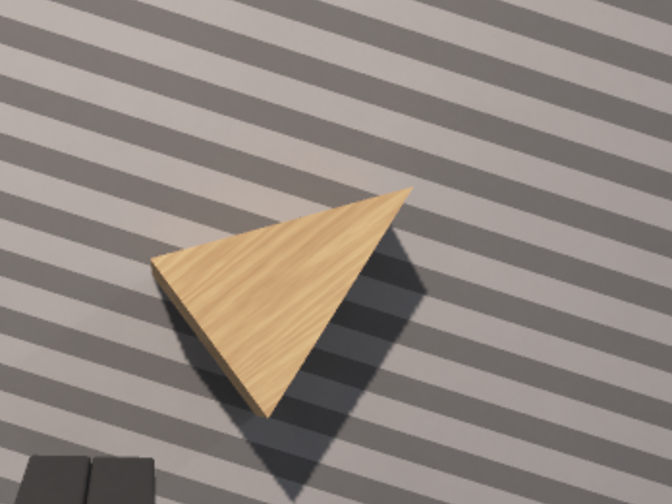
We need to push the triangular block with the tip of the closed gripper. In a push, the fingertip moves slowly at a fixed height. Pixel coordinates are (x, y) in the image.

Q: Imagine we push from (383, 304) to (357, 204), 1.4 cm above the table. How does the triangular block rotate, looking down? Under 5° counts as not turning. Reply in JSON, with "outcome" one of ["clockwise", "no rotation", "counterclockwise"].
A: {"outcome": "counterclockwise"}
